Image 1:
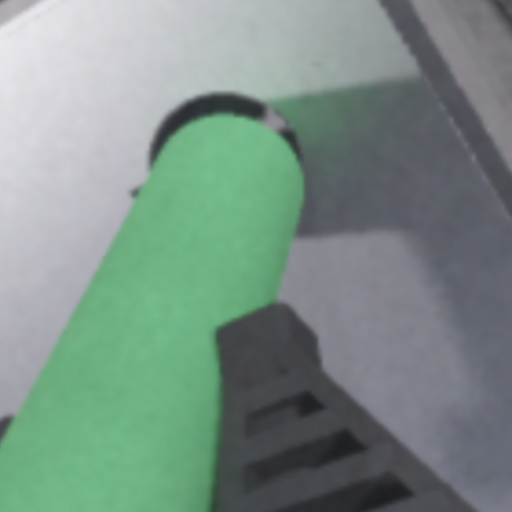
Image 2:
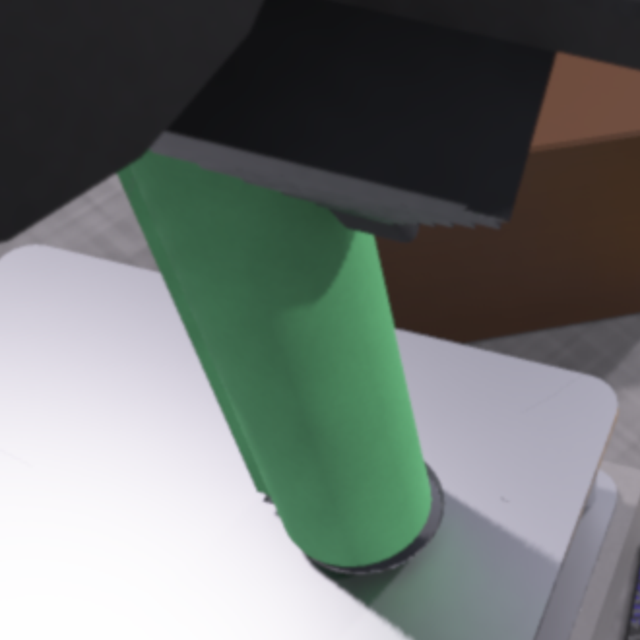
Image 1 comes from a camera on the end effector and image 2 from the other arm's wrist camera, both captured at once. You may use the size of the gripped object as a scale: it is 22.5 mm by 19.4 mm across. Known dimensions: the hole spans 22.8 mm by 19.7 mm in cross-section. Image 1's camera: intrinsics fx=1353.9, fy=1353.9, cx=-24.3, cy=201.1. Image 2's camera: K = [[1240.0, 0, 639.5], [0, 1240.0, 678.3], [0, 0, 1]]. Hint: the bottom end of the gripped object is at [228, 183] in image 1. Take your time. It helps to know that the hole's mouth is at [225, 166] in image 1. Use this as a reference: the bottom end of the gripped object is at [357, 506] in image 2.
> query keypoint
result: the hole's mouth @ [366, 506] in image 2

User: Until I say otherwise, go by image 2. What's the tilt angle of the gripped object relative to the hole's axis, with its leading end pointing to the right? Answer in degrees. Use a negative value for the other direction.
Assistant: 0
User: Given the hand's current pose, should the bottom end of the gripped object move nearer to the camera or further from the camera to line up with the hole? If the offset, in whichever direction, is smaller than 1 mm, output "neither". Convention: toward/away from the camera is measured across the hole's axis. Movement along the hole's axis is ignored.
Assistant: Further
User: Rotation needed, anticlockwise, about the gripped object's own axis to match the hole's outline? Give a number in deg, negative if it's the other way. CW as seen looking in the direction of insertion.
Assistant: 1
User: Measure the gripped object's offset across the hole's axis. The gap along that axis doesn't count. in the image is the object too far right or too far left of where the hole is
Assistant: too far left
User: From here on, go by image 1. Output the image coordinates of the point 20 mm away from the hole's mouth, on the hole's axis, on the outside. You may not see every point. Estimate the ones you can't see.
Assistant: [200, 225]
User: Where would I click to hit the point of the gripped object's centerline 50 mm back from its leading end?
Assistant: [154, 368]
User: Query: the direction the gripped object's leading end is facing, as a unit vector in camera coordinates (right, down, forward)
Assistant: [0.31, -0.38, 0.87]
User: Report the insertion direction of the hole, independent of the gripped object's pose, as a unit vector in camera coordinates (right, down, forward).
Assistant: [0.31, -0.38, 0.87]
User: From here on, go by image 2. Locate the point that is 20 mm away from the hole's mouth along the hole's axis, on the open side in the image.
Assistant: [336, 410]
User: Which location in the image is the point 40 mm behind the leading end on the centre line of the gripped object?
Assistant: [285, 281]
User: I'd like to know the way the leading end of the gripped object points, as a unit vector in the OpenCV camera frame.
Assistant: [-0.02, 0.45, 0.90]
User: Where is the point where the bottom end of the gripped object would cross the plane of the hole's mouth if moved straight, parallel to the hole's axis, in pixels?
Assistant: [360, 516]
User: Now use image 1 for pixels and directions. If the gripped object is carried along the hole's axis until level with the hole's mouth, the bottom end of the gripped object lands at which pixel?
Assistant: [231, 177]
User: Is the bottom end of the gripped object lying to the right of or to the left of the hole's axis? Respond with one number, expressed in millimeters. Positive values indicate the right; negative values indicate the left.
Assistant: 1.2
